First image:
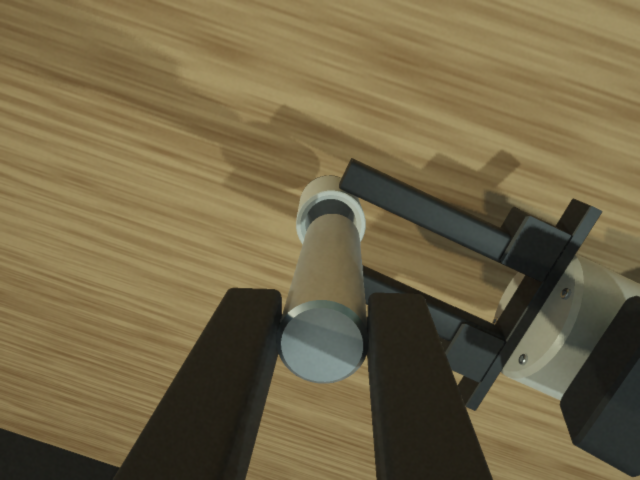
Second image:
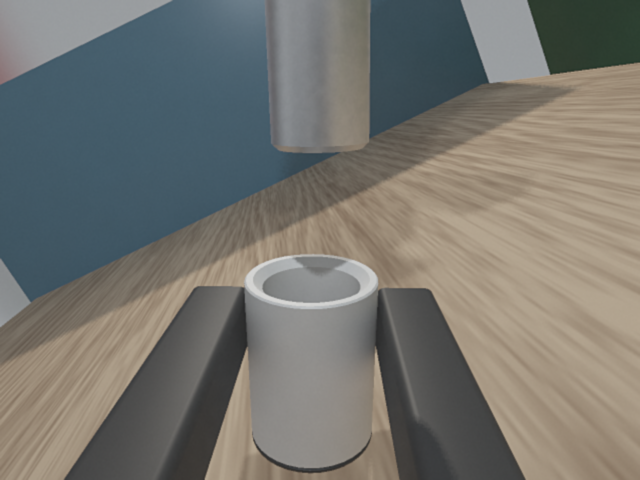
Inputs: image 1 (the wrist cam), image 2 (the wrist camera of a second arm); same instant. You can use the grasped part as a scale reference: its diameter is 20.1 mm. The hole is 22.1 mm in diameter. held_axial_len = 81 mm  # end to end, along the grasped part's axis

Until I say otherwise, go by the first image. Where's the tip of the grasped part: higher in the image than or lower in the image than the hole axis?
Higher

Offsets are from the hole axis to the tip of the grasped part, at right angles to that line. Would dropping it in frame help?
Yes

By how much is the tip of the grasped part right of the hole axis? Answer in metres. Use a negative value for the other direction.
0.0000

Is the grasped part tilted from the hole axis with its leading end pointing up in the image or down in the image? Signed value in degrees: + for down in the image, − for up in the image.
0

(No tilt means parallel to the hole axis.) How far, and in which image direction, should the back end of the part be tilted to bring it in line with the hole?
3° to the right

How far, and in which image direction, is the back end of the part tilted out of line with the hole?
3° to the left

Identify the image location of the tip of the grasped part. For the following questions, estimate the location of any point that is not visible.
(332, 239)

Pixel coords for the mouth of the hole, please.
(330, 225)

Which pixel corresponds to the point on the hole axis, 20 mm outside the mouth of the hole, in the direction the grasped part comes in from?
(331, 238)

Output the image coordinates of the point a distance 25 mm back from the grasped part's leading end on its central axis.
(330, 261)

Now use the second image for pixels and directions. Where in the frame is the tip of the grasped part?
(320, 148)

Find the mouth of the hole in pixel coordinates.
(311, 277)

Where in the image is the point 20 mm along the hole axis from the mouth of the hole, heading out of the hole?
(311, 189)

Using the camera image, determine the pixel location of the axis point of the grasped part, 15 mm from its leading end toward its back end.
(318, 71)

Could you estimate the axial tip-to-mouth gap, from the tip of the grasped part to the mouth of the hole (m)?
0.0286

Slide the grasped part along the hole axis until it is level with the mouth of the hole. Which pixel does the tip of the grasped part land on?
(320, 275)

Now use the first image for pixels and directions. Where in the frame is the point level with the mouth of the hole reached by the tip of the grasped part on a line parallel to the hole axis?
(330, 220)
